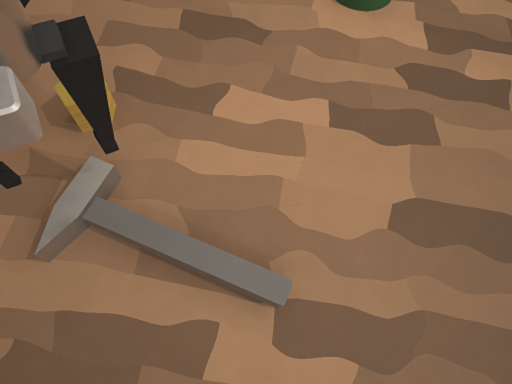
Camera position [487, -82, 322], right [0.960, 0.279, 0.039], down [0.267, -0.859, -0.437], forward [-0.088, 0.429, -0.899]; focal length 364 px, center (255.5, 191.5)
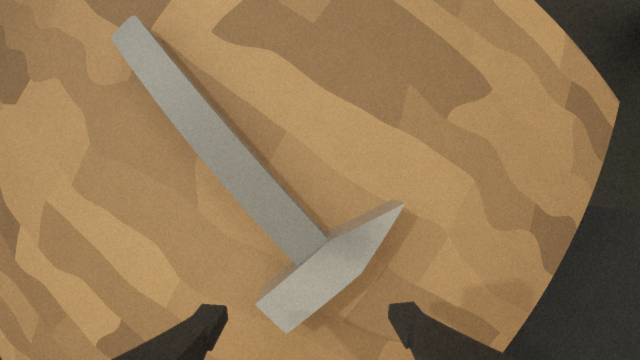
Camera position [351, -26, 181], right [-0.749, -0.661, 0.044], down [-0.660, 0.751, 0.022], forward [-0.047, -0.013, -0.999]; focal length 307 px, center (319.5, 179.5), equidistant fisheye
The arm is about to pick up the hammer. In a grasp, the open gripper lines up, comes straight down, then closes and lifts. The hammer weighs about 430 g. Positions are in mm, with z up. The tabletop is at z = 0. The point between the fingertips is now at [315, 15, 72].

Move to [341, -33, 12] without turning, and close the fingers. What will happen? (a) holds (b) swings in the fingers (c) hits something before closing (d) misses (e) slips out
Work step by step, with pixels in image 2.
Open fingertips: [270, 176] and [382, 175]
Their height above the table: 12 mm
Way in: a finger hits the hammer at [249, 171].
Answer: c

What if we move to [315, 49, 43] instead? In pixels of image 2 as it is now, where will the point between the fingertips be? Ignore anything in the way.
[263, 333]

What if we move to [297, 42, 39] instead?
[298, 341]

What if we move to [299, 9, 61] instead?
[343, 314]

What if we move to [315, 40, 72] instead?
[267, 354]

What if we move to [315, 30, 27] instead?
[288, 296]

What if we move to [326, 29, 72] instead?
[260, 321]

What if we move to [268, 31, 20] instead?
[349, 338]
